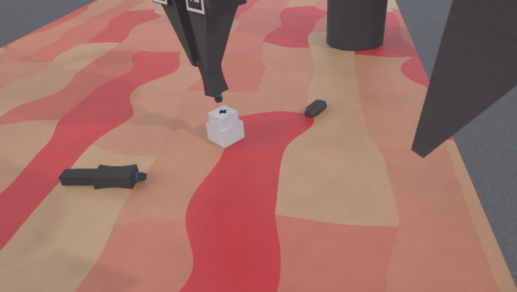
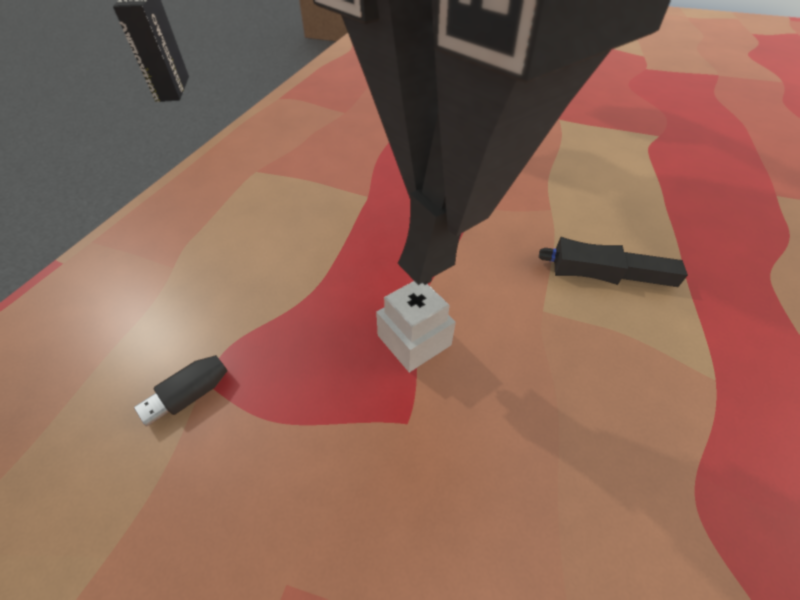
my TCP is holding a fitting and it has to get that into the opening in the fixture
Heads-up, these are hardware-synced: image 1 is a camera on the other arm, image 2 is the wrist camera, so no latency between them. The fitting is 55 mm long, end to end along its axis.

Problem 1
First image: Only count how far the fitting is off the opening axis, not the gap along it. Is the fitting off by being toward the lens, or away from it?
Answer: Toward the lens, 0.8 mm.
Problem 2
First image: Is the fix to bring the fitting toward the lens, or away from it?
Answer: Away from the lens, 0.8 mm.
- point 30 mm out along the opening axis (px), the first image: (217, 71)
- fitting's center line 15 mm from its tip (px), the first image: (214, 81)
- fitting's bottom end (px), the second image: (422, 280)
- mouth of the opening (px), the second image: (416, 300)
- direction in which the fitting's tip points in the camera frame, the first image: [0.19, 0.85, 0.49]
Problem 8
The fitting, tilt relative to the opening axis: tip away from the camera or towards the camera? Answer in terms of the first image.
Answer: towards
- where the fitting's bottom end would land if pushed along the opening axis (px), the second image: (420, 298)
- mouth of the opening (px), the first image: (222, 111)
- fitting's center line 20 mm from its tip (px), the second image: (435, 232)
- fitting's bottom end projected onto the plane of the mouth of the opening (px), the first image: (220, 112)
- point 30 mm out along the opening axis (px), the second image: (421, 224)
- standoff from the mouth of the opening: 0.82 cm
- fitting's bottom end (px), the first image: (219, 101)
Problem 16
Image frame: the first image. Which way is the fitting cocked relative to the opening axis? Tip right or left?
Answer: right
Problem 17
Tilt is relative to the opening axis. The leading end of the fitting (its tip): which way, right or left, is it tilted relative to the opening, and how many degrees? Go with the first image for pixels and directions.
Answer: Right, 6.6°
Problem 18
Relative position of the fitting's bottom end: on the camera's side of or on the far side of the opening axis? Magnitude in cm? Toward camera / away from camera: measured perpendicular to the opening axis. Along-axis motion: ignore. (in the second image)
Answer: 0.10 cm to the far side
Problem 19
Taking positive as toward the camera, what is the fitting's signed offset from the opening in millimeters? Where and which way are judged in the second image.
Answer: -1.0 mm
